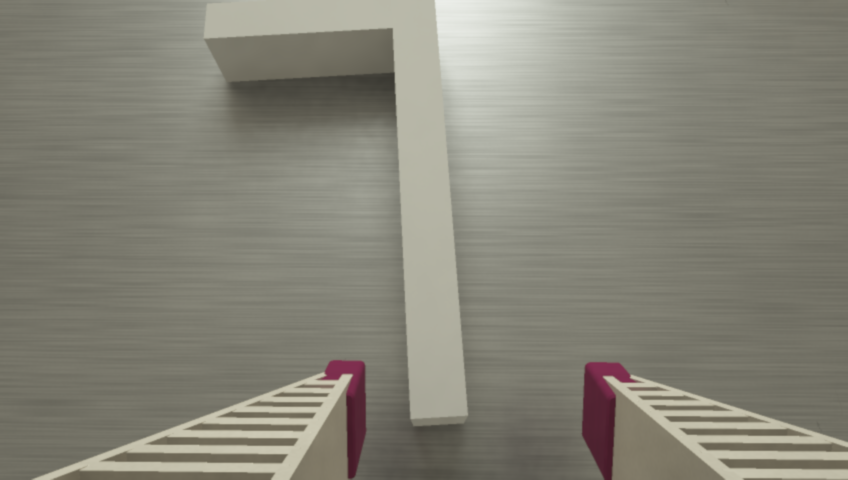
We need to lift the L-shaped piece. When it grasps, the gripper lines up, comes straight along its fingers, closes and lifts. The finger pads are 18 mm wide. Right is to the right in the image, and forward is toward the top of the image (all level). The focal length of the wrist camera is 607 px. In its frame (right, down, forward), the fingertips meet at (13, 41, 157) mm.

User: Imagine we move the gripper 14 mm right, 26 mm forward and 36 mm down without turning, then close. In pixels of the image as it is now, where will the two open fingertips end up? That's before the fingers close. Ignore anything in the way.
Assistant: (423, 330) and (593, 331)

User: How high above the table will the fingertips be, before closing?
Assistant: 9 mm

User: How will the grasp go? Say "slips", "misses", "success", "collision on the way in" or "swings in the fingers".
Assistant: collision on the way in
